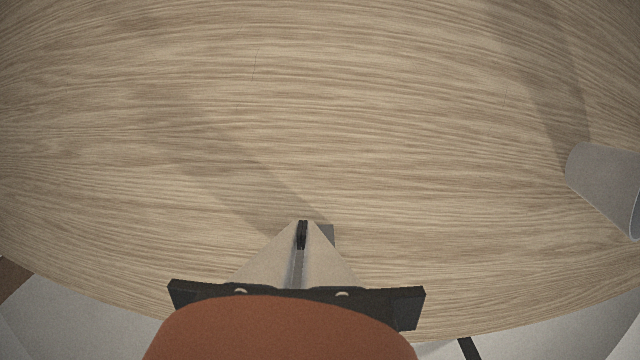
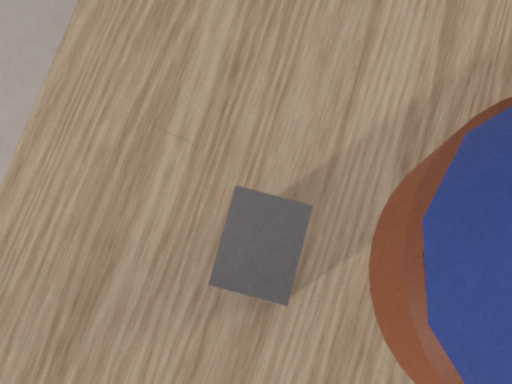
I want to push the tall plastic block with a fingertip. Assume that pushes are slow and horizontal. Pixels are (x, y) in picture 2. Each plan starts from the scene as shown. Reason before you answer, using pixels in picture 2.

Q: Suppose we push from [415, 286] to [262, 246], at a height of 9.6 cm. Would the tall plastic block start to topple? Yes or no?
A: Center of mass: [260, 254]
The push is 9.6 cm up, and the edge of the base is 1.7 cm past the center of mass.
Tipping takes table friction over about 0.2, and most tables have more.
Answer: Yes

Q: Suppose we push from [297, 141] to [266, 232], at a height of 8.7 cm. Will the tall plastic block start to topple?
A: Center of mass: [260, 254]
The push is 8.7 cm up, and the edge of the base is 2.2 cm past the center of mass.
Tipping takes table friction over about 0.3, and most tables have more.
Answer: Yes.
